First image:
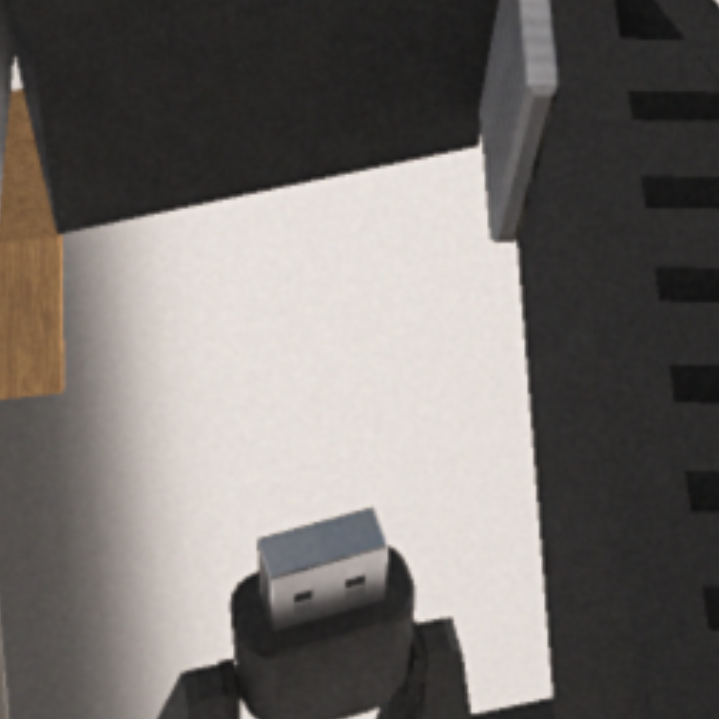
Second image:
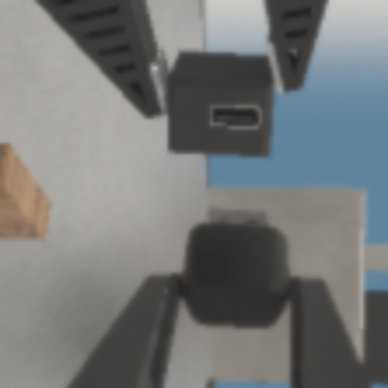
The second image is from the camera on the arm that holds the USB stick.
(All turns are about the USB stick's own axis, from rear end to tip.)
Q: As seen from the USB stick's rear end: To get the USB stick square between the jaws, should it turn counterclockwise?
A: Yes

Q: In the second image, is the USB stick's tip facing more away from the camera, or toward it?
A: Away
